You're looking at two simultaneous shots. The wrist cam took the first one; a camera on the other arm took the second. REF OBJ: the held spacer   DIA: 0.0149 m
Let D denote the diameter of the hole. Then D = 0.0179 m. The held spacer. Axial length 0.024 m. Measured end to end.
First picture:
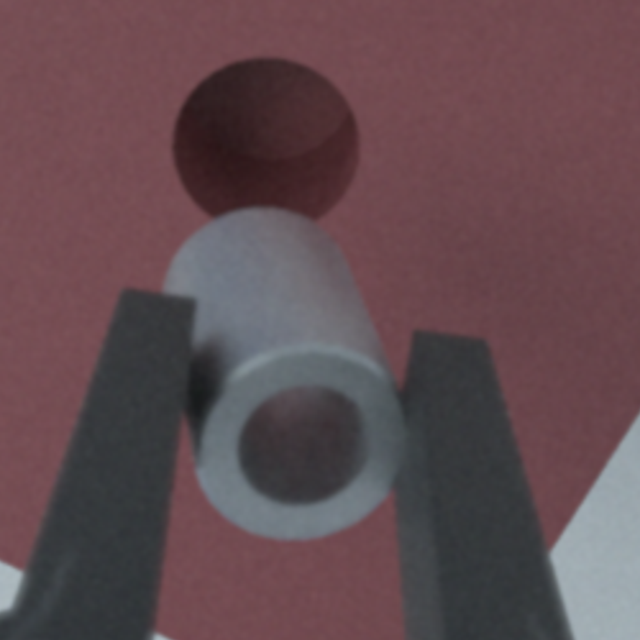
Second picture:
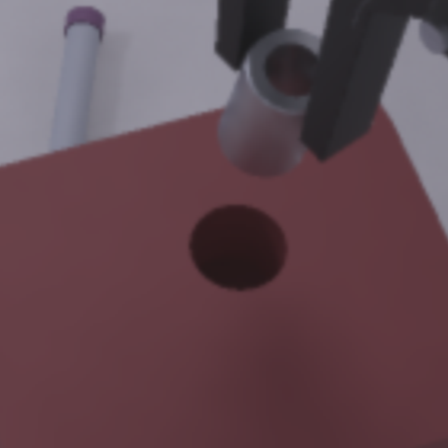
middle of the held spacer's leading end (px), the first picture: (257, 296)
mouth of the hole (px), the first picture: (266, 146)
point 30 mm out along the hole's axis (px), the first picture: (257, 273)
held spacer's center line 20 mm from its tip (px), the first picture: (296, 419)
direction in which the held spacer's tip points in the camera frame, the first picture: [-0.18, -0.30, 0.94]
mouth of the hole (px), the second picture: (238, 247)
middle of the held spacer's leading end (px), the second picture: (262, 136)
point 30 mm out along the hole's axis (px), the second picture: (253, 160)
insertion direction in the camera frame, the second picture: [-0.01, 0.50, 0.87]
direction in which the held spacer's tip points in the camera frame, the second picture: [-0.11, 0.38, 0.92]
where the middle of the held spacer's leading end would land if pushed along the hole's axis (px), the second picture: (242, 244)
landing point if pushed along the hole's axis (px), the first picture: (267, 137)
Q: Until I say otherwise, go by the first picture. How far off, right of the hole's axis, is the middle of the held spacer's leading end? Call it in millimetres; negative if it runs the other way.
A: 0.1
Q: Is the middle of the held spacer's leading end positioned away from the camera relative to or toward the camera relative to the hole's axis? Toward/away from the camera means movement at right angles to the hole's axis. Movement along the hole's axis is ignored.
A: toward
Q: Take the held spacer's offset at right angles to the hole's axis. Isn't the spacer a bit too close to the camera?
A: Yes
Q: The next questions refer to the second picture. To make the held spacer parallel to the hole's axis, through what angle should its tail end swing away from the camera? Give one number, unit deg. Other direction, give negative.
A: 6.0
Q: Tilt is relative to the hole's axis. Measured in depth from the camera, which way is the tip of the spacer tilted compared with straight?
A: Away from the camera
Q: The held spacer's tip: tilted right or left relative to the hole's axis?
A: left
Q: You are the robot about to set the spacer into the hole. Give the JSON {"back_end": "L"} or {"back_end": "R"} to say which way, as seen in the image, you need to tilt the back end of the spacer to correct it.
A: {"back_end": "L"}
